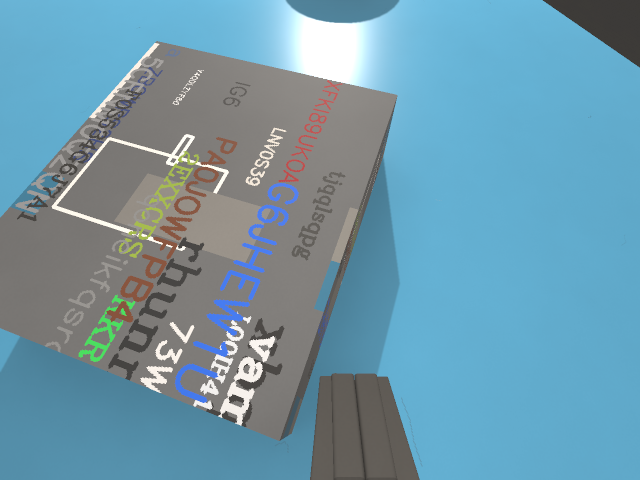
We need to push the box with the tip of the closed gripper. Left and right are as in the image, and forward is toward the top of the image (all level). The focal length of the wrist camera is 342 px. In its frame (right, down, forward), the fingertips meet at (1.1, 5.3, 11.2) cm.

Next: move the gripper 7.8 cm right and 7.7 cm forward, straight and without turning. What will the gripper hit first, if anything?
Nothing

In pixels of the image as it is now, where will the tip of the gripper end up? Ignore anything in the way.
(528, 203)

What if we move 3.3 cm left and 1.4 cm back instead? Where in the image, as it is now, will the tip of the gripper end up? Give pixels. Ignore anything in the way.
(248, 452)

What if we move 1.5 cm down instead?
(349, 403)

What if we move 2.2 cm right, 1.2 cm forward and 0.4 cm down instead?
(412, 365)
